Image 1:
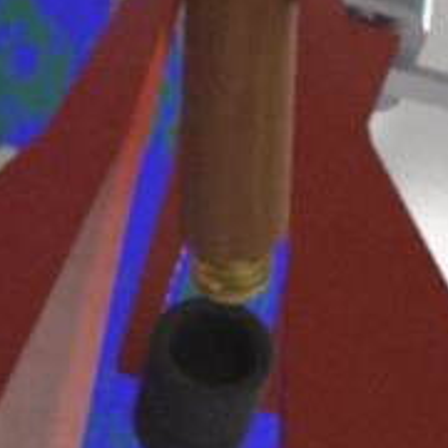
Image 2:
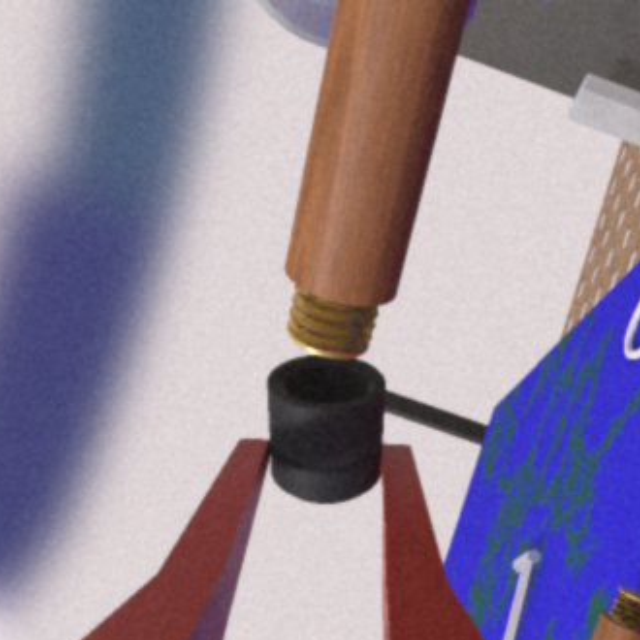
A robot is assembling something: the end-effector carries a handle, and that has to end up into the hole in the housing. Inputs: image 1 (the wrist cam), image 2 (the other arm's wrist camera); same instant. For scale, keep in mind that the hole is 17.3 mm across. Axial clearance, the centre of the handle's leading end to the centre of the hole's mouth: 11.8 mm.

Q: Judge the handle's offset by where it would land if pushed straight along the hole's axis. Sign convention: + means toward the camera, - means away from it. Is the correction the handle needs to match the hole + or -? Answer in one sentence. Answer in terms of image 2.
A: The correction is -.
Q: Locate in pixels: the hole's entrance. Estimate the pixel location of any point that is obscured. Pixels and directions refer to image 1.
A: (214, 343)
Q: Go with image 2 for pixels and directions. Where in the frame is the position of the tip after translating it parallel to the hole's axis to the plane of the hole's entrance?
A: (327, 394)
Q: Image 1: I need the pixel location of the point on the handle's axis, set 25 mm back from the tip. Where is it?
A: (235, 166)
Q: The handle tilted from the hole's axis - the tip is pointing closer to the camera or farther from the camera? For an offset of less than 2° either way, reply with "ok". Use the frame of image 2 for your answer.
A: farther
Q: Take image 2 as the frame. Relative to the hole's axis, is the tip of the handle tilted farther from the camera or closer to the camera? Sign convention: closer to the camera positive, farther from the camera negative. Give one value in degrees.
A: -2.6
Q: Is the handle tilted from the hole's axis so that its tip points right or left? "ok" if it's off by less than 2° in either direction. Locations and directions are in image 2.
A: left
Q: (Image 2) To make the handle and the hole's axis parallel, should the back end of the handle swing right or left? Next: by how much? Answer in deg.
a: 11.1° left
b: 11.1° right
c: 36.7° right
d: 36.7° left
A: a
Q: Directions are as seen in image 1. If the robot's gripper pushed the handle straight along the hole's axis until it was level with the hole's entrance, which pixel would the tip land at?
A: (218, 316)
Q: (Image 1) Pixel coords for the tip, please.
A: (231, 274)
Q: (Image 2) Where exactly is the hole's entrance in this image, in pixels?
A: (327, 379)
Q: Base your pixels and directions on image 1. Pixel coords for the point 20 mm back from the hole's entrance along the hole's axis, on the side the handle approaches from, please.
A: (237, 268)
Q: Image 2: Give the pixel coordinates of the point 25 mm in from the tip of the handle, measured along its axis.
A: (357, 207)
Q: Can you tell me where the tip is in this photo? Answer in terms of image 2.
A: (328, 339)
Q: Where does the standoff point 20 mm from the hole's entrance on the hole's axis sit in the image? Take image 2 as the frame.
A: (327, 283)
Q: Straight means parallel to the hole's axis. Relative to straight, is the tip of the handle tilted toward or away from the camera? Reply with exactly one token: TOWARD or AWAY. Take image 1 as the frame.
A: TOWARD
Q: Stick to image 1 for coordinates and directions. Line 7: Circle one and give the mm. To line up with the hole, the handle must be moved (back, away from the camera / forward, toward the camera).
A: Forward, toward the camera, 6.4 mm
